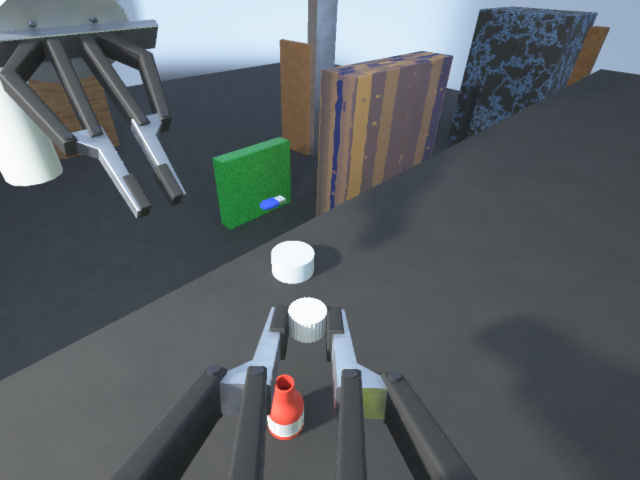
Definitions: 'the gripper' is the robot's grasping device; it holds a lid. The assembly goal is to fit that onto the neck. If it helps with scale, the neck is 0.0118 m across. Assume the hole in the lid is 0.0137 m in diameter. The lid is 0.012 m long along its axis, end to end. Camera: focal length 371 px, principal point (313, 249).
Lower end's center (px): (307, 328)
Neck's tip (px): (284, 383)
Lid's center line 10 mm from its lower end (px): (307, 313)
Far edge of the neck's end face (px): (284, 374)
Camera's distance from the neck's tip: 23.1 cm
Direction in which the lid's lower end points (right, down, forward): [-0.01, 0.83, 0.56]
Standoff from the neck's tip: 53.7 mm
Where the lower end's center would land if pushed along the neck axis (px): (306, 391)

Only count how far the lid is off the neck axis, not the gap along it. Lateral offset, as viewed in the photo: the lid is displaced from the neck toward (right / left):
Right

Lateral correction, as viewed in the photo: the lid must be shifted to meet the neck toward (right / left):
Left

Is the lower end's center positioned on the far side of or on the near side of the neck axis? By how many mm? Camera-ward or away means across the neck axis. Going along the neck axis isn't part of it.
5.8 mm to the near side

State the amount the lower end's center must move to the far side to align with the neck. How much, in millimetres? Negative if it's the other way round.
5.8

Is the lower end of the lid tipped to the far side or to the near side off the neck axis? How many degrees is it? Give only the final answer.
3 degrees to the near side
